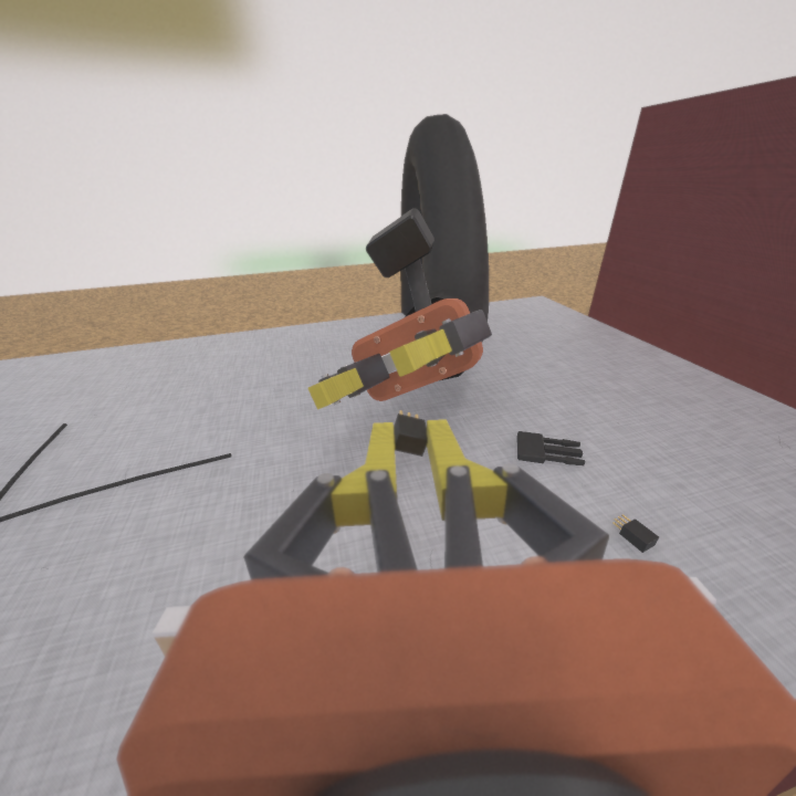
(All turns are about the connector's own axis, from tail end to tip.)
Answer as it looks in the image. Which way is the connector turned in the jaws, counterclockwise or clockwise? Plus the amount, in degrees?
Clockwise, 18°
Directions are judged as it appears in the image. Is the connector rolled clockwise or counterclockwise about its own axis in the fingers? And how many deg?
Clockwise, 18°
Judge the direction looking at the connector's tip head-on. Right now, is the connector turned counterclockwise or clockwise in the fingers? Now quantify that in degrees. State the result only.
Counterclockwise, 18°
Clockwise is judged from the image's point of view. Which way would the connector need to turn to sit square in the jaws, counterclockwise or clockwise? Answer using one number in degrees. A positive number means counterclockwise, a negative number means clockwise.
+18
